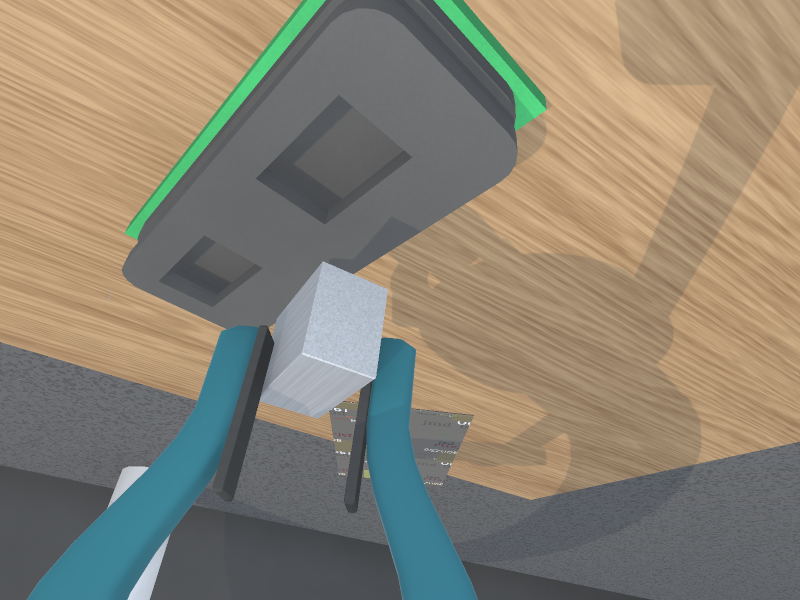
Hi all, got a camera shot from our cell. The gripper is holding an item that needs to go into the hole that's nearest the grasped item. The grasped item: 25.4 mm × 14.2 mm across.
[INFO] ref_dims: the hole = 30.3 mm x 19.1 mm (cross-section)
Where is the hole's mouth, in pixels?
(330, 168)
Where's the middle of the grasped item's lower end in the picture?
(329, 303)
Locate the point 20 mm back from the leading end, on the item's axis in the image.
(311, 390)
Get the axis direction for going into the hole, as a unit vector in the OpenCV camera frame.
[0.08, -0.83, 0.55]
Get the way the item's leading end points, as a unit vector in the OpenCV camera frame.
[0.08, -0.83, 0.55]
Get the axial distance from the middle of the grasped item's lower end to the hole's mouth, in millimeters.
24.2 mm
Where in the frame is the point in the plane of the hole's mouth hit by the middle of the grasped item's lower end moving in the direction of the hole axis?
(346, 220)
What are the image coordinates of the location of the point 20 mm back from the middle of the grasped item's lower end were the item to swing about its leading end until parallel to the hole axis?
(311, 390)
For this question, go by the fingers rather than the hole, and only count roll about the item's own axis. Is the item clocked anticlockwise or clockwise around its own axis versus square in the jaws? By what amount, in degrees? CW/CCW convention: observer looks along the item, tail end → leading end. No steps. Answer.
Clockwise, 31 degrees
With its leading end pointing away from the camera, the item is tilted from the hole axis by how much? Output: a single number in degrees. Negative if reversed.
0
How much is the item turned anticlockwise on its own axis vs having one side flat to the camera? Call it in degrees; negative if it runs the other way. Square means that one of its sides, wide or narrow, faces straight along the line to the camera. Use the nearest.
-18
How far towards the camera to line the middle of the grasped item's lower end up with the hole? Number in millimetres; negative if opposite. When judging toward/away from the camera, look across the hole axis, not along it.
14.5
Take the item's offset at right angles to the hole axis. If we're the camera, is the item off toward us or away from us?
away from us
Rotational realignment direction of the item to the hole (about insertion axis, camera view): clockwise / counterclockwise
clockwise
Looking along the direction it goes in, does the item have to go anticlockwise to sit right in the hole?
No
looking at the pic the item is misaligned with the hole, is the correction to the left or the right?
to the left
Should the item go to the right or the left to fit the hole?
It should go to the left.
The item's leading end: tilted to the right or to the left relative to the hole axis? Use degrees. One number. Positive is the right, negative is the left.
0
